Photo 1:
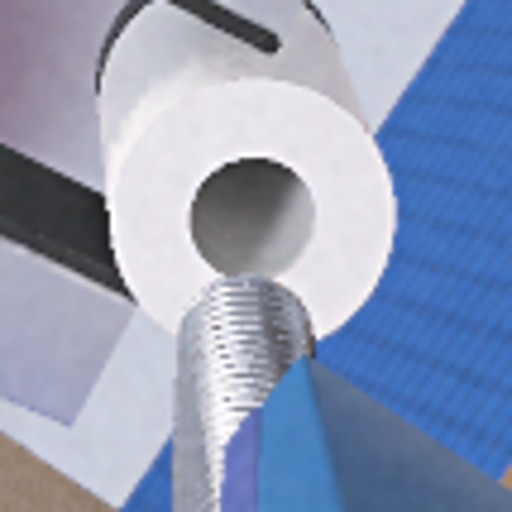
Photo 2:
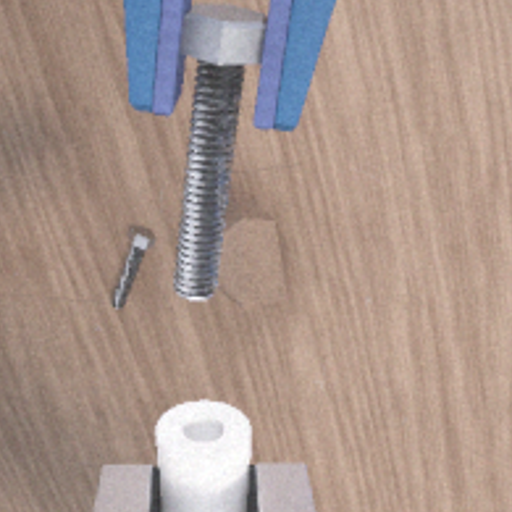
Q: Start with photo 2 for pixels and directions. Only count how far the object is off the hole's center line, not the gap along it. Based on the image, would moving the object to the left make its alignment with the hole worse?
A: Yes
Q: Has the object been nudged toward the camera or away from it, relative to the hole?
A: Toward it
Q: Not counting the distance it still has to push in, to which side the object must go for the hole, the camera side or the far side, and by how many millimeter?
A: To the far side, 2.9 mm.
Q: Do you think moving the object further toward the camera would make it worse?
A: Yes
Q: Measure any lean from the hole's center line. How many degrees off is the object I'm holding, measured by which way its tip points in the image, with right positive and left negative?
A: -7°
